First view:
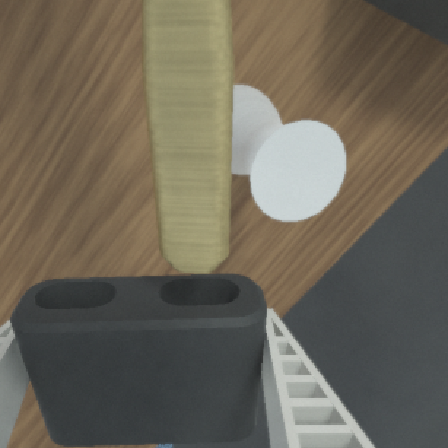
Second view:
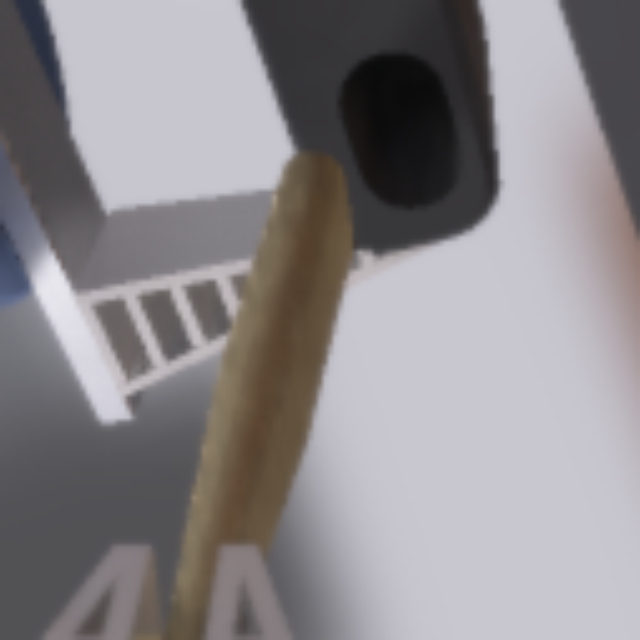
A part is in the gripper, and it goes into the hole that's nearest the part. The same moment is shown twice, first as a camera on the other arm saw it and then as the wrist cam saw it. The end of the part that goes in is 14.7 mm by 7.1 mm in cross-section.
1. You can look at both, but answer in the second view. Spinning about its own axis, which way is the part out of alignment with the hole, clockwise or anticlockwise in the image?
It's out clockwise.

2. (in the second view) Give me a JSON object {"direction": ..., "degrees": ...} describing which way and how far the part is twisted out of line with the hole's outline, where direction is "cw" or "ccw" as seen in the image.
{"direction": "cw", "degrees": 10}

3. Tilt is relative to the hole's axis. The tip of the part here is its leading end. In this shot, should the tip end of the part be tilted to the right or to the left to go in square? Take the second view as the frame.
It should be tilted to the left.

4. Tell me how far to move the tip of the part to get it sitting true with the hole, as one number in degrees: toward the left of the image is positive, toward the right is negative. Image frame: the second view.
6°

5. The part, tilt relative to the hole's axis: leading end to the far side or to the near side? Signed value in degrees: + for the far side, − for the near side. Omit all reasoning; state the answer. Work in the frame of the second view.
-1

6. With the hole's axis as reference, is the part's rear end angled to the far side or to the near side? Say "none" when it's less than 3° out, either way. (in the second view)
none

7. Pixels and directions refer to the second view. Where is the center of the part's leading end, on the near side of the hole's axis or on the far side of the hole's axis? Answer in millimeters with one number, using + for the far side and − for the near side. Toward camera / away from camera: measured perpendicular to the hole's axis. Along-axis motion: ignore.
2

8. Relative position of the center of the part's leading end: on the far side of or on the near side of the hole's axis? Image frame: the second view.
Far side

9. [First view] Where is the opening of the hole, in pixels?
(199, 291)

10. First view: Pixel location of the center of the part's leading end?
(194, 267)

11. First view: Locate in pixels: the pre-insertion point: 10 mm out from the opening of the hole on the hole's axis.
(198, 255)

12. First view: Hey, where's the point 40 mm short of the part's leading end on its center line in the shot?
(187, 54)

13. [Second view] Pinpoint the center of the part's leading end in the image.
(323, 192)

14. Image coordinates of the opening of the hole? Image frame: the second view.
(402, 133)

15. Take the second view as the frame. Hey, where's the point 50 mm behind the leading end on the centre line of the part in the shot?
(242, 482)

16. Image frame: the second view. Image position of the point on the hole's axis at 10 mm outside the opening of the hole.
(401, 175)

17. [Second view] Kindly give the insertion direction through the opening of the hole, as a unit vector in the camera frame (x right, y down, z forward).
[0.01, -0.69, 0.72]

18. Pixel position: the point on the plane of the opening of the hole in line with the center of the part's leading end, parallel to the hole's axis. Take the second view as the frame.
(328, 144)

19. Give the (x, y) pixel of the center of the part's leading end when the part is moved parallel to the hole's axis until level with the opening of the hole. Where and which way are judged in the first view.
(195, 311)

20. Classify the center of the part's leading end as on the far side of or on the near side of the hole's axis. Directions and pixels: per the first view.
Near side
